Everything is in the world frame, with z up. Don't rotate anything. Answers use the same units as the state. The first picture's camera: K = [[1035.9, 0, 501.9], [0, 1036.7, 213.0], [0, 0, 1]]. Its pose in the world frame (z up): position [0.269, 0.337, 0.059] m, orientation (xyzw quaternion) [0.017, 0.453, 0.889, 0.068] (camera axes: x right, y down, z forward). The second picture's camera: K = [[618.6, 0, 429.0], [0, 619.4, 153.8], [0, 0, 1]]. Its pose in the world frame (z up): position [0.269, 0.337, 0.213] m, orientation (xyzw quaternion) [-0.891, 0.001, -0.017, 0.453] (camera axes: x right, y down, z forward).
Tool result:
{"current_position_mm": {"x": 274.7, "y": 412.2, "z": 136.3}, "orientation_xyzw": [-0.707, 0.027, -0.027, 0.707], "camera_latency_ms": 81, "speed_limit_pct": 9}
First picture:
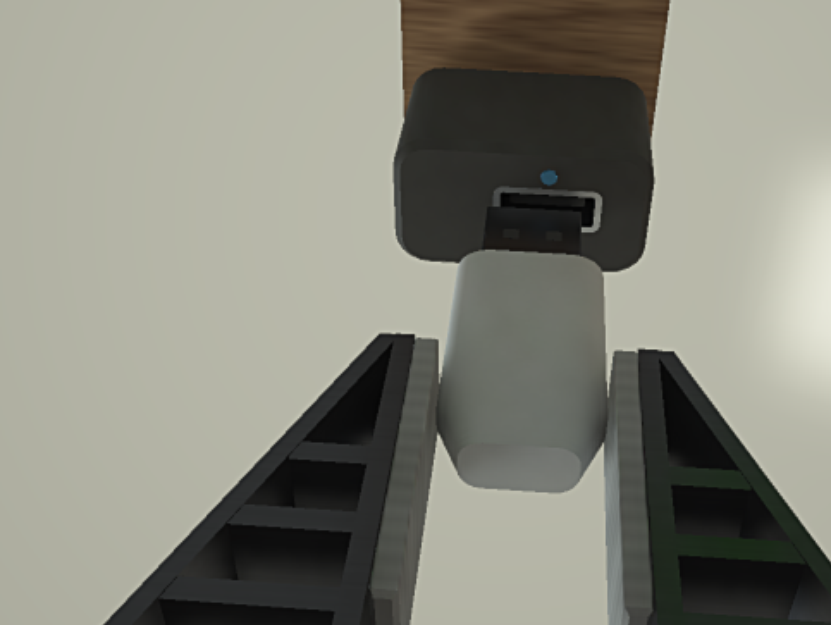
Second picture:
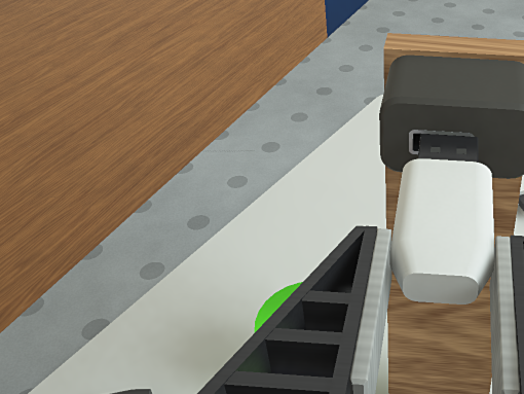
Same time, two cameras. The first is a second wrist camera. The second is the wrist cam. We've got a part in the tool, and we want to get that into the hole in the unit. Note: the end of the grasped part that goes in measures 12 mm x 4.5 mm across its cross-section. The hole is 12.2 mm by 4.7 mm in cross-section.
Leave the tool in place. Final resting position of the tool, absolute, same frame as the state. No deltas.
{"x": 274.7, "y": 412.2, "z": 136.3}
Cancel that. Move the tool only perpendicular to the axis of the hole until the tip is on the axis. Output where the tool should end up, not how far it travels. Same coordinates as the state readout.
{"x": 273.1, "y": 412.3, "z": 135.2}
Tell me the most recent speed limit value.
9%
